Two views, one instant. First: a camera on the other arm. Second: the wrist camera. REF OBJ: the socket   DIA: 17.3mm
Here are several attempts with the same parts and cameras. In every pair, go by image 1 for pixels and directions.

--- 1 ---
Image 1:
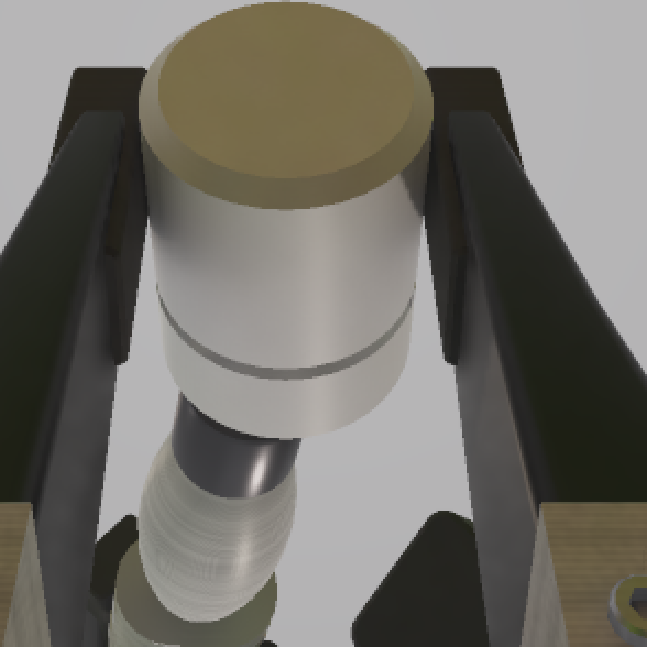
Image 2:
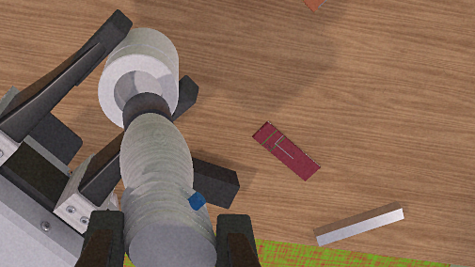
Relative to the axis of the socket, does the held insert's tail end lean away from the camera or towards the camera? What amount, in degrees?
away, 2 degrees

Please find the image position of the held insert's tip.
(249, 383)

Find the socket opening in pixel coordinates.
(286, 332)

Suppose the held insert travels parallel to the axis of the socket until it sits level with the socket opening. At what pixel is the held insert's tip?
(247, 331)

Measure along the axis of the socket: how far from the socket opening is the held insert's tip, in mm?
10.5 mm

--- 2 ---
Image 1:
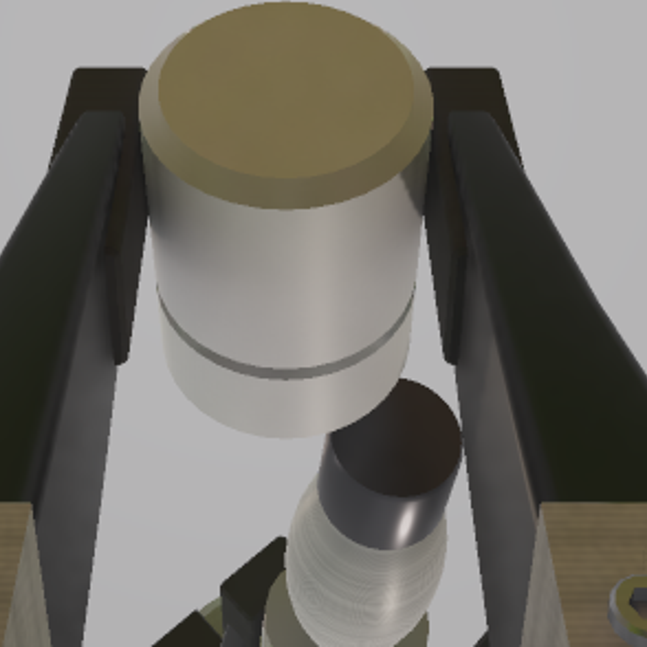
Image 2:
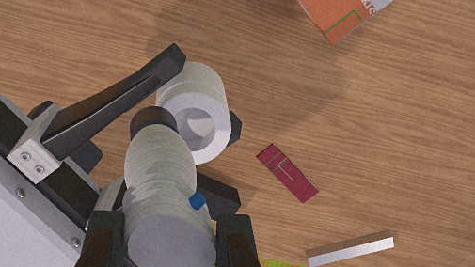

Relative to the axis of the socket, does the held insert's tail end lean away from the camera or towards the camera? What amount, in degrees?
away, 4 degrees

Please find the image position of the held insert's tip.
(396, 435)

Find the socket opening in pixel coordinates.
(286, 332)

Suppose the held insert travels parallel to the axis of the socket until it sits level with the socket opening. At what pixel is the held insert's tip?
(401, 383)

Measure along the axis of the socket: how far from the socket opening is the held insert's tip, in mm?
10.4 mm

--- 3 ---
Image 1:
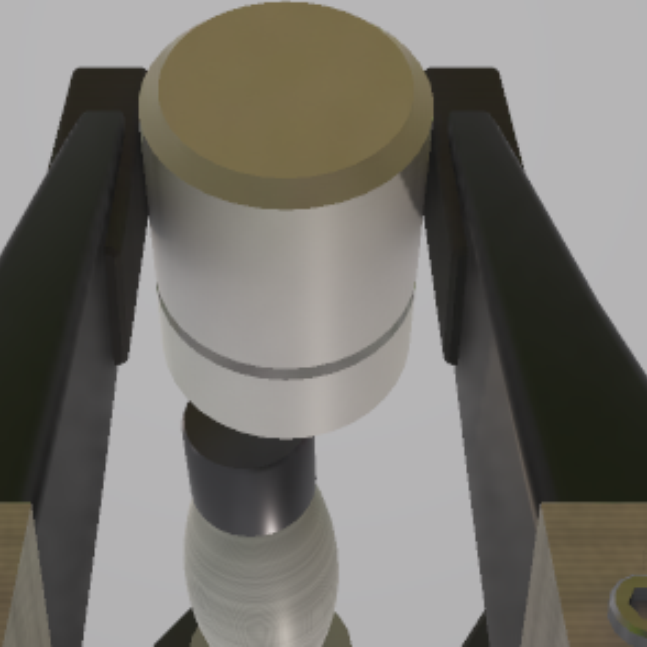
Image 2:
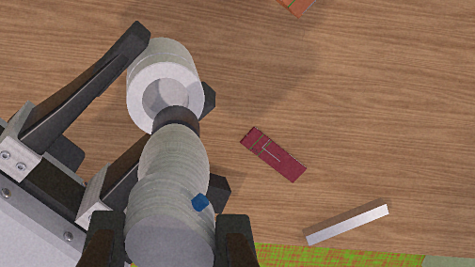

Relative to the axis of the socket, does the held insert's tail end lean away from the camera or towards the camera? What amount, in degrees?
towards, 5 degrees

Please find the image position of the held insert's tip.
(246, 415)

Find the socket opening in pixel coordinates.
(286, 332)

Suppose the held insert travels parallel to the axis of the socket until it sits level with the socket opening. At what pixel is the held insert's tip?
(244, 340)

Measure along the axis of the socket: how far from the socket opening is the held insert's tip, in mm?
15.4 mm

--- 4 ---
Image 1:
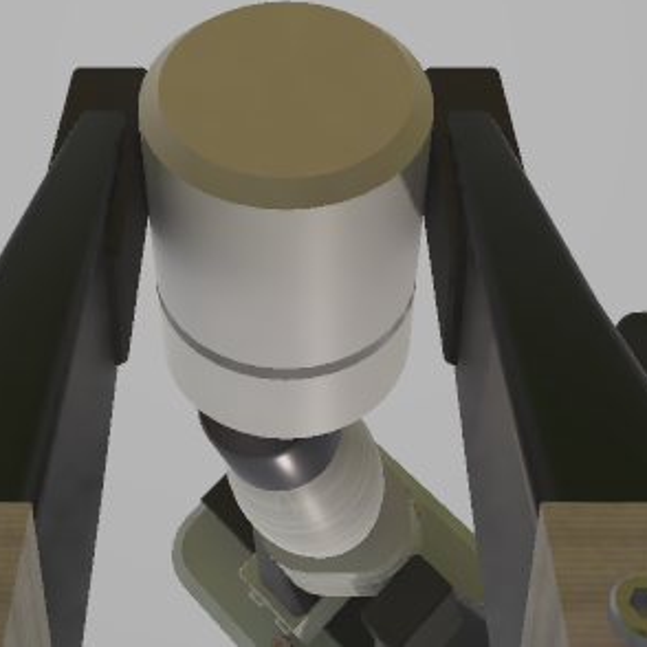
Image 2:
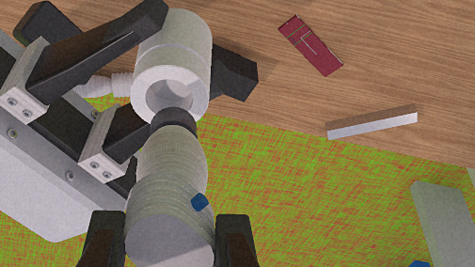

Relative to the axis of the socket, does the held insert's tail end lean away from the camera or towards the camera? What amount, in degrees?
away, 15 degrees

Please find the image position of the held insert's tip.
(259, 395)

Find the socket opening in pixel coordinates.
(286, 332)

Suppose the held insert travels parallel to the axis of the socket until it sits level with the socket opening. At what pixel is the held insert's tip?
(258, 329)

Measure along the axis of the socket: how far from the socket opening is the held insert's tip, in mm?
13.3 mm

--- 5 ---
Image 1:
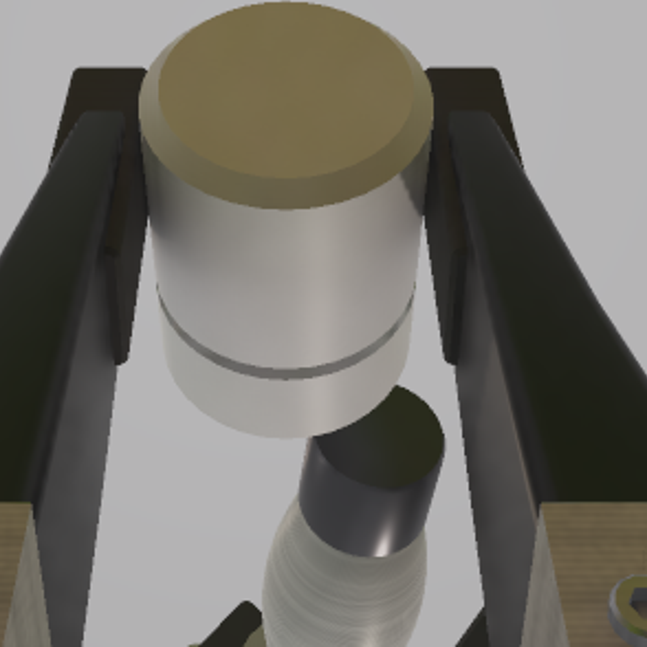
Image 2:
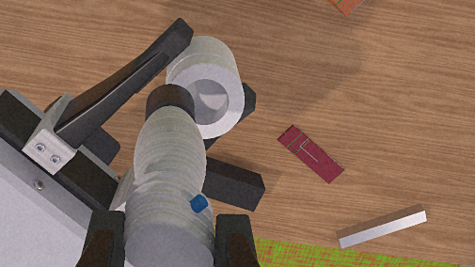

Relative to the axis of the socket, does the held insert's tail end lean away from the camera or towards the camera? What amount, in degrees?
towards, 5 degrees

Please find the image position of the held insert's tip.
(378, 431)

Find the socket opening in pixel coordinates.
(286, 332)

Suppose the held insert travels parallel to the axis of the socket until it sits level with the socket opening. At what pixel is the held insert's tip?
(383, 376)

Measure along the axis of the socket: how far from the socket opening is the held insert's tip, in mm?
11.2 mm
